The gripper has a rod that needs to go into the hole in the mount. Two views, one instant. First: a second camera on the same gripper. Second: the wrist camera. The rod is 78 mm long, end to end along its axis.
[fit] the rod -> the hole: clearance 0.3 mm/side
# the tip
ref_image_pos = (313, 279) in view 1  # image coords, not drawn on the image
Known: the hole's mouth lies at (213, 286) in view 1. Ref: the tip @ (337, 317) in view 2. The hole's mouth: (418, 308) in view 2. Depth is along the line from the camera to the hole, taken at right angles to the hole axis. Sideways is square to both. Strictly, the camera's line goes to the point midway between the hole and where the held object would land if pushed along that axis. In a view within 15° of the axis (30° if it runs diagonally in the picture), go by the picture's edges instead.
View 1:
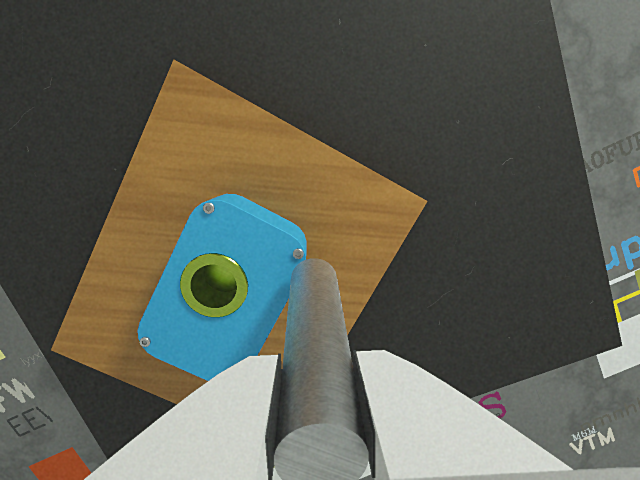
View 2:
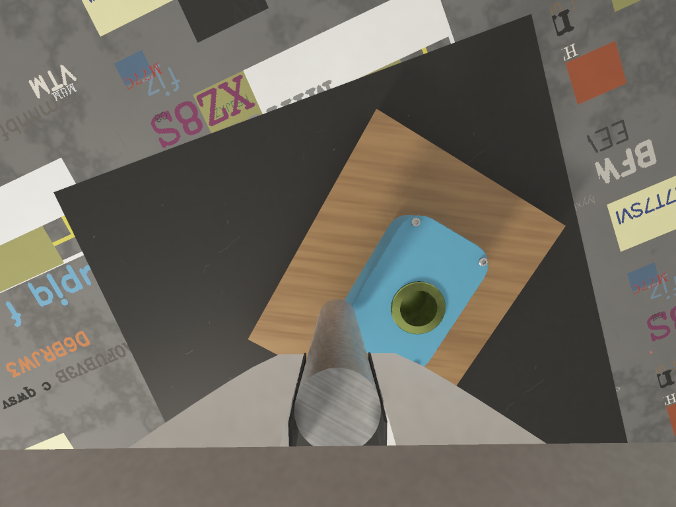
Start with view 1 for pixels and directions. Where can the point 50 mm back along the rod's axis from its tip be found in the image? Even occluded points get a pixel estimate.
(317, 363)

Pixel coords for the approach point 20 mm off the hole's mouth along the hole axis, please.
(198, 306)

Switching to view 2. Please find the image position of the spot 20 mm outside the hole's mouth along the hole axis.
(432, 324)

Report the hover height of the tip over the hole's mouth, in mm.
4 mm

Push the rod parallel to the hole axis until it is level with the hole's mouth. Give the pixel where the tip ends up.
(337, 314)

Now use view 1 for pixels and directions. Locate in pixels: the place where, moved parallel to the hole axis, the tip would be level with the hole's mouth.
(313, 276)

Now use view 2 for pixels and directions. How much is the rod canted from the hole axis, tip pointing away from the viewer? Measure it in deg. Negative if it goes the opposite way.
7

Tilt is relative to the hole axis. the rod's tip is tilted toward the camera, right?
no

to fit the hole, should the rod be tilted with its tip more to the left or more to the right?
right

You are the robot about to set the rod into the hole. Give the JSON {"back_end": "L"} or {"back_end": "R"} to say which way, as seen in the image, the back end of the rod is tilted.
{"back_end": "R"}

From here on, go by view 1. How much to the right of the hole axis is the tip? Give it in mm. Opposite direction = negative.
36

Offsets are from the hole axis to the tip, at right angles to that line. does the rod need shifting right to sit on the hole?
no
